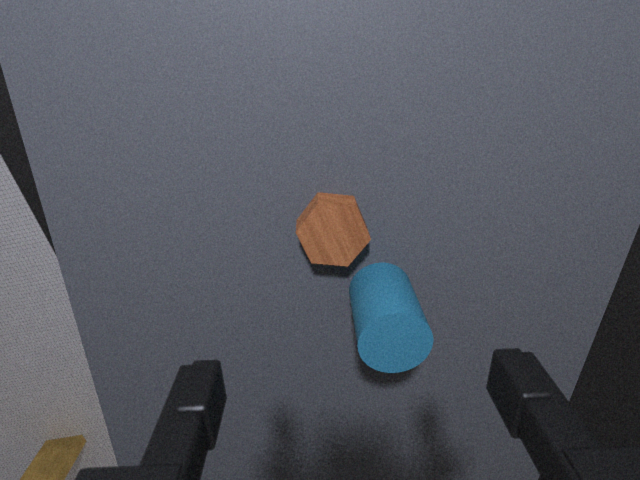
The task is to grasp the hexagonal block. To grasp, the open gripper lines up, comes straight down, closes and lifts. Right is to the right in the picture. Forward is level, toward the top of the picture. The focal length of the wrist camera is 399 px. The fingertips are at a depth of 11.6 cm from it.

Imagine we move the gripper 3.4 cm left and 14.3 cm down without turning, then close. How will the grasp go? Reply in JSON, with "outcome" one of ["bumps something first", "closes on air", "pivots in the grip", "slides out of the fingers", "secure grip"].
{"outcome": "bumps something first"}
